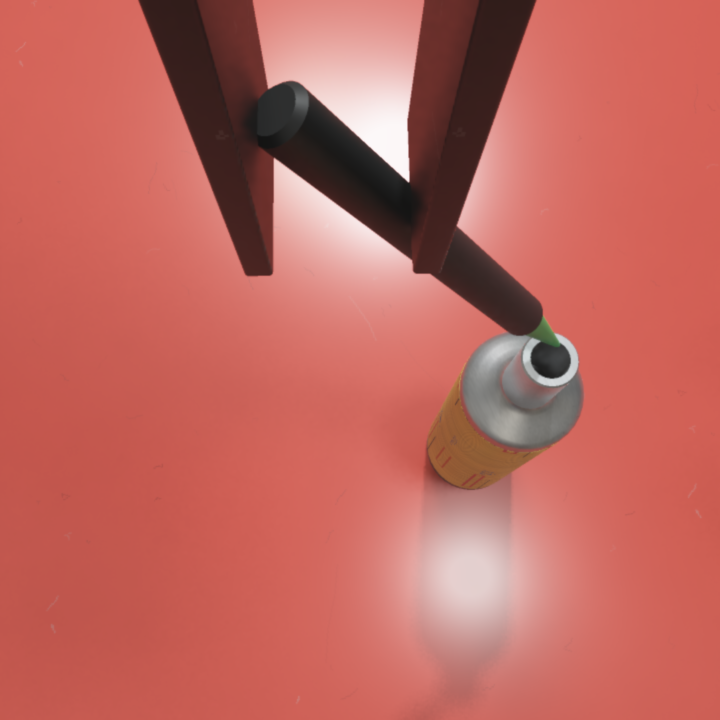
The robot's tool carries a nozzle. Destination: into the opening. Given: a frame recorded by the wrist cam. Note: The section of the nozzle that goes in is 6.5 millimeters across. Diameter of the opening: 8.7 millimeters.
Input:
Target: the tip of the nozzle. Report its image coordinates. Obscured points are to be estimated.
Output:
[557, 344]
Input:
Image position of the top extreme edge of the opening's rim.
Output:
[549, 339]
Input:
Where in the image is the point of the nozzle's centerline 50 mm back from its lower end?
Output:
[455, 260]
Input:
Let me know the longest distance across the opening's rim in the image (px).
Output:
42 px
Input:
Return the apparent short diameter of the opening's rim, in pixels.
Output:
38 px
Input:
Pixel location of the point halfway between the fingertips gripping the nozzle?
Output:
[341, 194]
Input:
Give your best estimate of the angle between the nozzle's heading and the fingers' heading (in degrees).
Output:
34°
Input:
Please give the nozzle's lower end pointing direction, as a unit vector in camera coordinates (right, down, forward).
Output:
[0.54, 0.26, 0.80]
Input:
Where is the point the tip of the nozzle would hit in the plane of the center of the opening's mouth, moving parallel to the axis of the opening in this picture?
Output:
[556, 344]
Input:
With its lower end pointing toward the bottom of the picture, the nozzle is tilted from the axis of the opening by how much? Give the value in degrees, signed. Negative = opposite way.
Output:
1
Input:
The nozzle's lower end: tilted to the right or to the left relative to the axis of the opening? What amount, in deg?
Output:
right, 33°
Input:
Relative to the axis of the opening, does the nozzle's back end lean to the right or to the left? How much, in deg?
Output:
left, 33°
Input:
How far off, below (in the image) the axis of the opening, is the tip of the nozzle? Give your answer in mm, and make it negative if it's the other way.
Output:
-3
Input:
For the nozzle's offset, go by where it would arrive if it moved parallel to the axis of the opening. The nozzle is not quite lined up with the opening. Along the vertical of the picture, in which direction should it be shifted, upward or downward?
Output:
Downward
